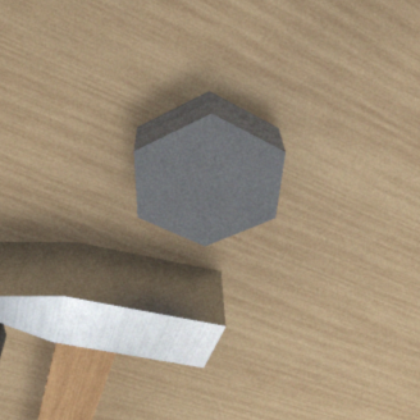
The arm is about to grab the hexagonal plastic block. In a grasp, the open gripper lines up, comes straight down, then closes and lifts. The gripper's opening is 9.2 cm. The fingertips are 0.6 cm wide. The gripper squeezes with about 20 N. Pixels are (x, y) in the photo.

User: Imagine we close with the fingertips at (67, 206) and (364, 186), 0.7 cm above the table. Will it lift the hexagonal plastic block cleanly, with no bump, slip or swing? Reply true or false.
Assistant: true
